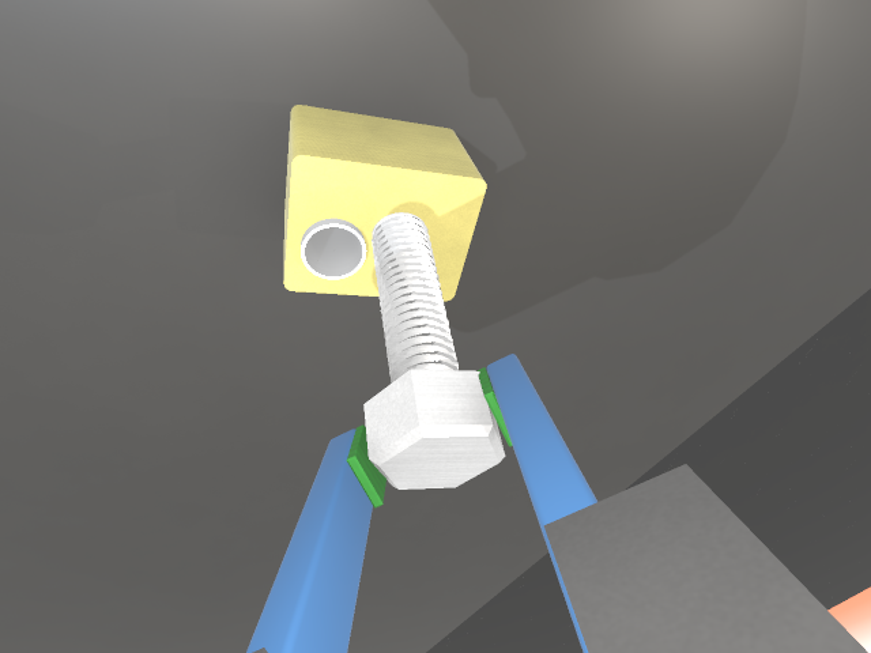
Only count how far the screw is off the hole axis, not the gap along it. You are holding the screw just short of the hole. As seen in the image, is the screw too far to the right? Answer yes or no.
Yes

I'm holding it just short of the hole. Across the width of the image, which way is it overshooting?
To the right.

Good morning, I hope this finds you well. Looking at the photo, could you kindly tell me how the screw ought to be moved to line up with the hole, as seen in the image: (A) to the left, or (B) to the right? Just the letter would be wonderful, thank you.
A

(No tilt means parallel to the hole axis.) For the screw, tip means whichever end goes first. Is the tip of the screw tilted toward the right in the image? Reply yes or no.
yes

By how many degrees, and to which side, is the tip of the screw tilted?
3° to the right

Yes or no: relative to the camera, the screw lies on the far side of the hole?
No

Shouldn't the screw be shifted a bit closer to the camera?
No

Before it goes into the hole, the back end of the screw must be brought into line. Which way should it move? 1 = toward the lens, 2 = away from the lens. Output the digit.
1
